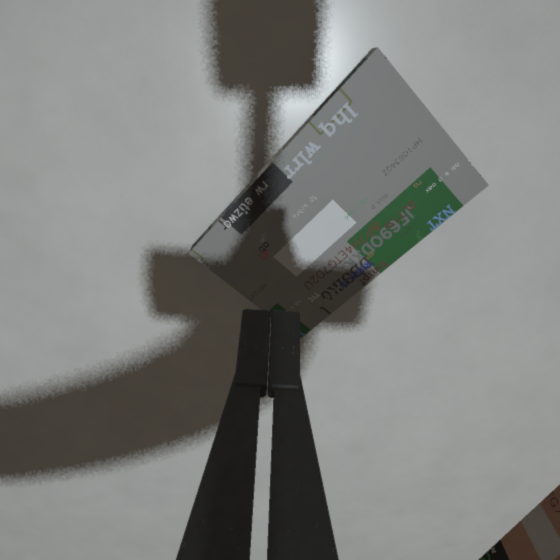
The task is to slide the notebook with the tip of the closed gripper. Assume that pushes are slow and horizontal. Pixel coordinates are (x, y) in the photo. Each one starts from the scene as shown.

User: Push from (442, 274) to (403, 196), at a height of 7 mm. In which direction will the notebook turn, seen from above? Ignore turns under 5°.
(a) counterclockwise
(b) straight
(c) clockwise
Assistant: a

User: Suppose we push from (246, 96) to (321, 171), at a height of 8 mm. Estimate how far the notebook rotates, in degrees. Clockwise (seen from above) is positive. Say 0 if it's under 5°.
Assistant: 12

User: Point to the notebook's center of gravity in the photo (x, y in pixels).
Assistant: (330, 217)

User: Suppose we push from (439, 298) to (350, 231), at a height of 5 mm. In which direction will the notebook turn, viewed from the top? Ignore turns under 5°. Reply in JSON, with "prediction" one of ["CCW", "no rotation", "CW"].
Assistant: {"prediction": "no rotation"}

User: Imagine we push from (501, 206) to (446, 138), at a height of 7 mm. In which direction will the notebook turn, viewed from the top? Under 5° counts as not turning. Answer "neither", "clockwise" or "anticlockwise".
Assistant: anticlockwise

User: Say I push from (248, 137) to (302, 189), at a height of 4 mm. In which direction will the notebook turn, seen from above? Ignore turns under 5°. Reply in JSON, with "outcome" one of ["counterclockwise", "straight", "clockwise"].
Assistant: {"outcome": "straight"}

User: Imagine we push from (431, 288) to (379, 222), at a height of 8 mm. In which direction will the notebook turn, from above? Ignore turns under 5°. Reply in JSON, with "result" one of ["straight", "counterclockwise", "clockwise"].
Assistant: {"result": "counterclockwise"}

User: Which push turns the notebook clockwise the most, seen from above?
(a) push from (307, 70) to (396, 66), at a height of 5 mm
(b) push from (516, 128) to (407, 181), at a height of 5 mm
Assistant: (a)

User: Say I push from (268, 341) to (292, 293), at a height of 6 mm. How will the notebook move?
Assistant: It slides along with almost no turn.

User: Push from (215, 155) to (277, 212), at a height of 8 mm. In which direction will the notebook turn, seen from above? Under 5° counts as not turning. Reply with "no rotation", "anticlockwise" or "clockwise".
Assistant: anticlockwise

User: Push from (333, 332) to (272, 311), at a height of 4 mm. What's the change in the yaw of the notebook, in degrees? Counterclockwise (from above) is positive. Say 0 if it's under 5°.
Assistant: -18

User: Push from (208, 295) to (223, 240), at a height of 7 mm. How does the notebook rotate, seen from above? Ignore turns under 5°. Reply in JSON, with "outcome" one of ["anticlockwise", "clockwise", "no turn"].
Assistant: {"outcome": "clockwise"}

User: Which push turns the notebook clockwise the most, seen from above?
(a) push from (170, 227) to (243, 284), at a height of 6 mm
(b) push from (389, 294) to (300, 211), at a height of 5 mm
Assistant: (b)

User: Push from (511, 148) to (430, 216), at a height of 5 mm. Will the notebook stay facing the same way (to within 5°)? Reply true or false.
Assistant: false
